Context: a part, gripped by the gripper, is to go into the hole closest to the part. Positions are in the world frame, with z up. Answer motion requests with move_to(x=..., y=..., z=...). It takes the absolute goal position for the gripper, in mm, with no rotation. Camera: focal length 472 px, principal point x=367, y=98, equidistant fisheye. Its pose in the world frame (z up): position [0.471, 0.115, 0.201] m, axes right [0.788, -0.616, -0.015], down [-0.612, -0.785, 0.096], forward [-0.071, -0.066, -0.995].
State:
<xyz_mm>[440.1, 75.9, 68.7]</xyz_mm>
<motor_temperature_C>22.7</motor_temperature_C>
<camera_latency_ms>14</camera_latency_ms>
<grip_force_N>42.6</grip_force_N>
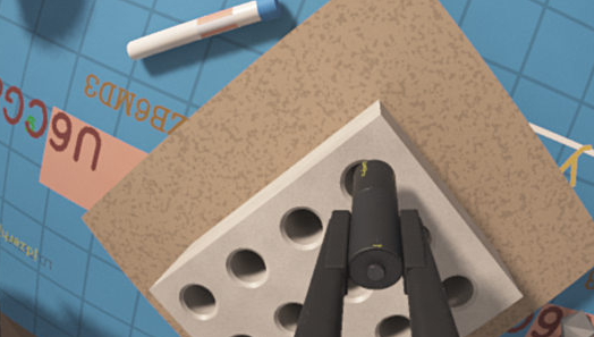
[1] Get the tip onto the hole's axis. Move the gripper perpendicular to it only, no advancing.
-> move_to(x=434.5, y=74.7, z=68.7)
